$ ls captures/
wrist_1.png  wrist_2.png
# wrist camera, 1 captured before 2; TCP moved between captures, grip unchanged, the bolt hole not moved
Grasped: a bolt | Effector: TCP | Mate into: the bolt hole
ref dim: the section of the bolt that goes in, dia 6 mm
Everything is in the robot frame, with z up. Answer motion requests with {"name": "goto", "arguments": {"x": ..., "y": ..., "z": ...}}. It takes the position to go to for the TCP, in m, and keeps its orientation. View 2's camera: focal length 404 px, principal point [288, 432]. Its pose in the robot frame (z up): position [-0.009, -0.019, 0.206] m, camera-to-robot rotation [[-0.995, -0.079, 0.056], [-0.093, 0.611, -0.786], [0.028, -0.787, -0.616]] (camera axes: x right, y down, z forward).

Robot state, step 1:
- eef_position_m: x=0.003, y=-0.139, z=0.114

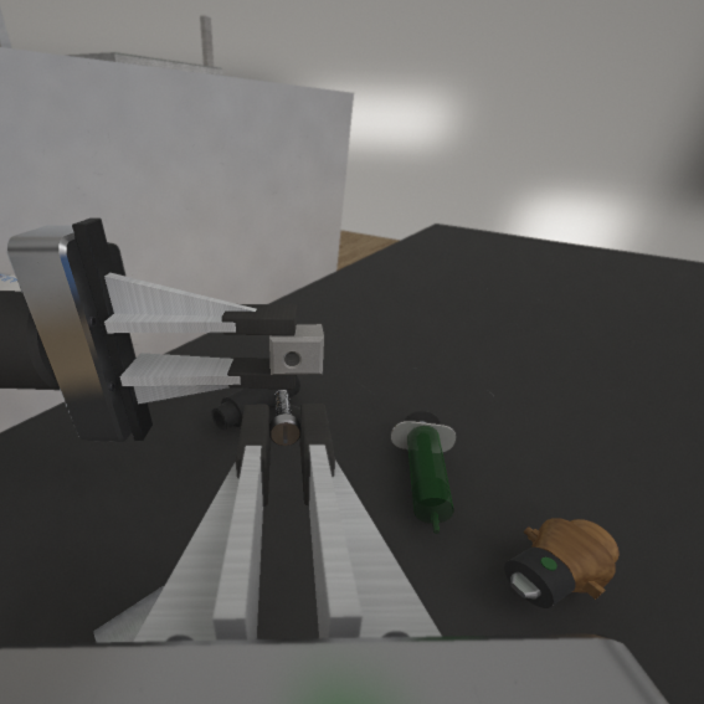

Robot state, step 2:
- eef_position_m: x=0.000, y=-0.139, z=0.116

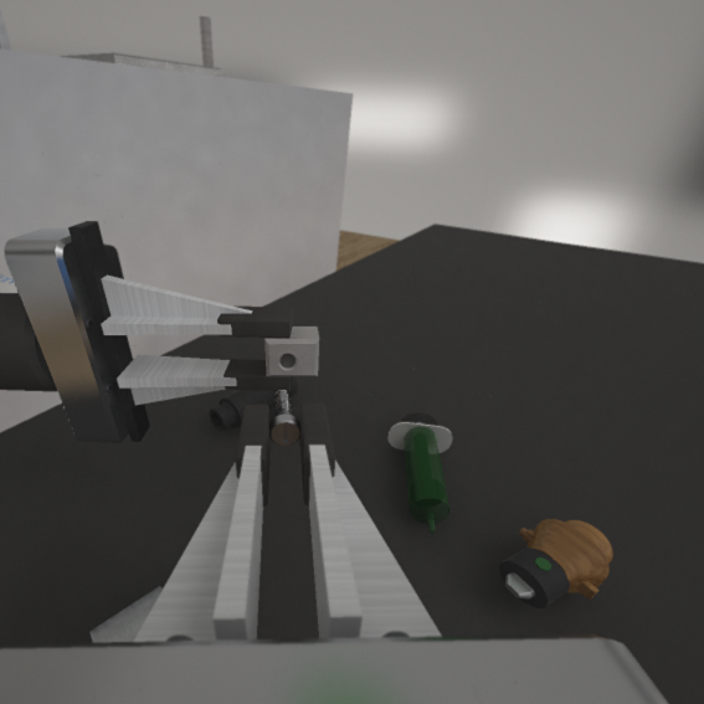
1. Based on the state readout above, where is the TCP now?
x=0.000, y=-0.139, z=0.116
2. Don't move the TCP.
{"name": "goto", "arguments": {"x": 0.000, "y": -0.139, "z": 0.116}}
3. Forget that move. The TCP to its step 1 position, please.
{"name": "goto", "arguments": {"x": 0.003, "y": -0.139, "z": 0.114}}
